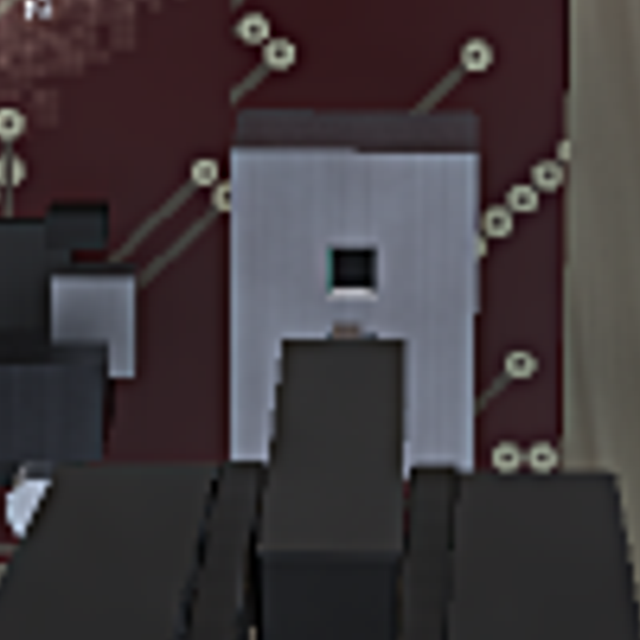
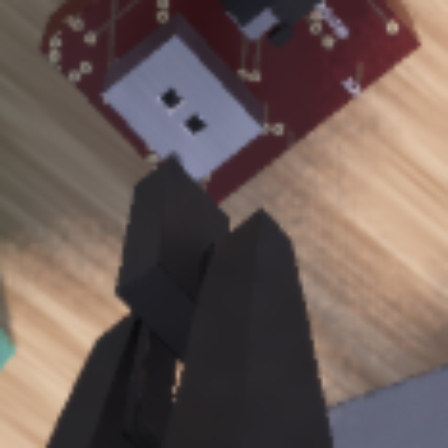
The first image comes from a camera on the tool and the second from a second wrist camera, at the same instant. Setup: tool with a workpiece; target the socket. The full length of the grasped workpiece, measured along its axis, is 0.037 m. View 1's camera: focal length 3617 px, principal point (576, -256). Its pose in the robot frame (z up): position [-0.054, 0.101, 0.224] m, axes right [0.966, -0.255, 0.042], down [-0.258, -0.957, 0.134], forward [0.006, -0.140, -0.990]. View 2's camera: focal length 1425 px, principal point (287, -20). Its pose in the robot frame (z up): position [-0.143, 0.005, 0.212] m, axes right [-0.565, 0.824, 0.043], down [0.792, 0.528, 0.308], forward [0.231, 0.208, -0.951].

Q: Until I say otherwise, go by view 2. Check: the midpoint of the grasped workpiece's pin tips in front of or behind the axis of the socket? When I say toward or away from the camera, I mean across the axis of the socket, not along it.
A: Behind
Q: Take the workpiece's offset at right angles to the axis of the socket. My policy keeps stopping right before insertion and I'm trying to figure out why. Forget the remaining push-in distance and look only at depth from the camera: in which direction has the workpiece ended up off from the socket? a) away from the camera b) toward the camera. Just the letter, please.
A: a
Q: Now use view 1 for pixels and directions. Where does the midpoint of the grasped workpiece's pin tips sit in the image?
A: (347, 384)
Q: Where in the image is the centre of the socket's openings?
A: (352, 315)
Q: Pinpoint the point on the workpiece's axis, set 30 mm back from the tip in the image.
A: (332, 616)
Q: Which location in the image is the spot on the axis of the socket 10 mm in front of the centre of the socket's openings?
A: (349, 369)
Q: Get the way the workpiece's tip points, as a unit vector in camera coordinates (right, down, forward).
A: [-0.04, -0.17, 0.99]
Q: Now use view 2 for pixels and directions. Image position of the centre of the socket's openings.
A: (183, 113)
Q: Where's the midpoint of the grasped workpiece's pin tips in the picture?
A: (186, 171)
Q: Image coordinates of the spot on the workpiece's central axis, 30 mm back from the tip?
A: (174, 283)
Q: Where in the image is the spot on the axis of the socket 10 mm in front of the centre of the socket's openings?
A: (181, 142)
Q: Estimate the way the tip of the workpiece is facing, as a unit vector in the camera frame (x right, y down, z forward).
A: [-0.02, -0.28, 0.96]
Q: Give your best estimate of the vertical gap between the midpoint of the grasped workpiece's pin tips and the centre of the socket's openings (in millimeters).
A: 17 mm
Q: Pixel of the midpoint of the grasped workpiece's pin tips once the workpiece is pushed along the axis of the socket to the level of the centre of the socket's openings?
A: (189, 119)
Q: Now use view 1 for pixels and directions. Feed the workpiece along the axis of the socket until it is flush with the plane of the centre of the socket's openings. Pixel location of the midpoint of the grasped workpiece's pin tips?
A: (353, 292)
